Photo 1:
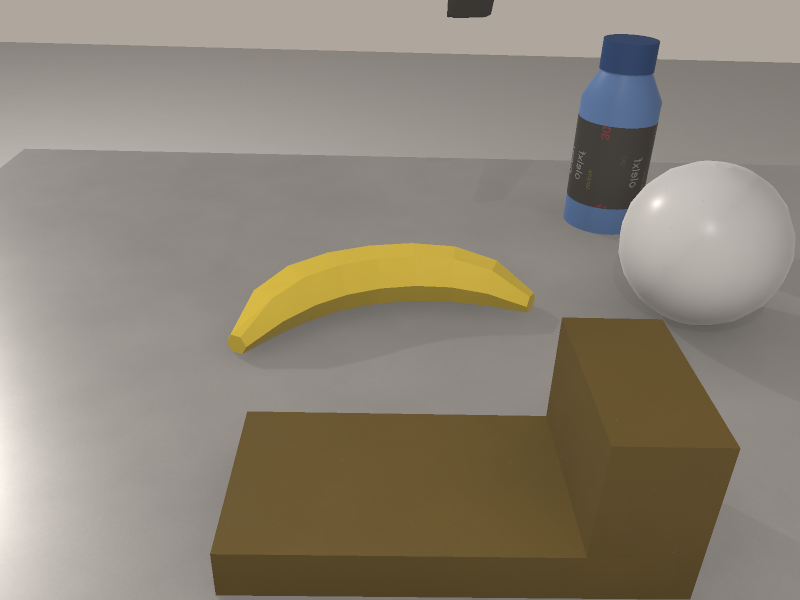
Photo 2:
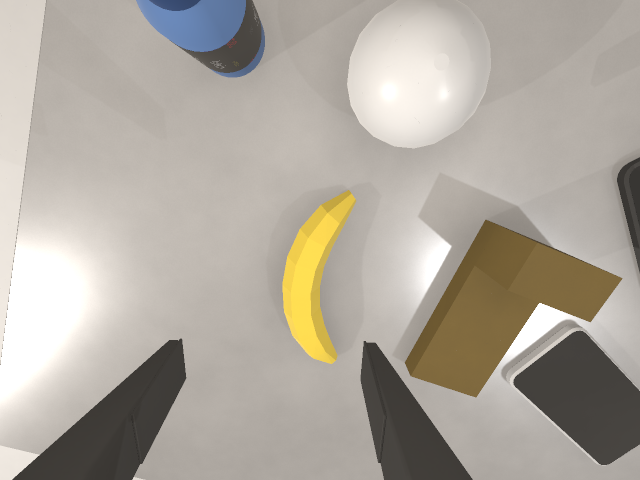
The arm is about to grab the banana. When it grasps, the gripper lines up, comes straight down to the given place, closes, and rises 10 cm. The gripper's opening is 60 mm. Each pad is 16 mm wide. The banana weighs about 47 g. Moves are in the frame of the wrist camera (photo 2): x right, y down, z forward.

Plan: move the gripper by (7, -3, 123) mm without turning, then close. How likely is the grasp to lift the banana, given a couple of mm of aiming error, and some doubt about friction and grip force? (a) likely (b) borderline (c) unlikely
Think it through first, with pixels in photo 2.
Open fingertips: (266, 290) and (349, 292)
Their height above the table: 8 mm
Way in: clear.
The fingers overlap it by 15 mm from their tips.
Width at the pads: 26 mm
Once gripped, the pads press on it head-on.
Weight: about 47 g
Center of mass: (311, 285), 8 mm horizontally from the middle of where it's gripped
The pads can hold that.
Answer: a
